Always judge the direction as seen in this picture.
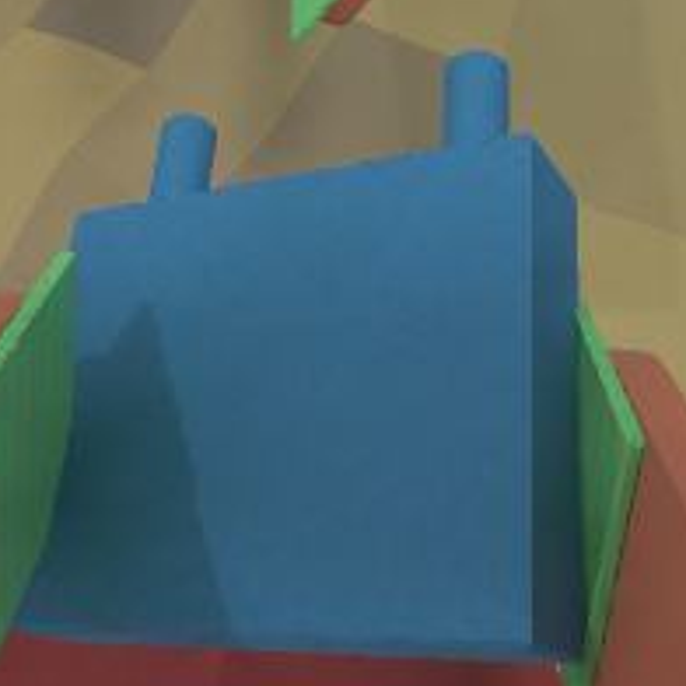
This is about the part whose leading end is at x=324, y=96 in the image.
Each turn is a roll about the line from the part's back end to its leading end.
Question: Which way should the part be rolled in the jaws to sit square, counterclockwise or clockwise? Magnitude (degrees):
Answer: clockwise, 32°
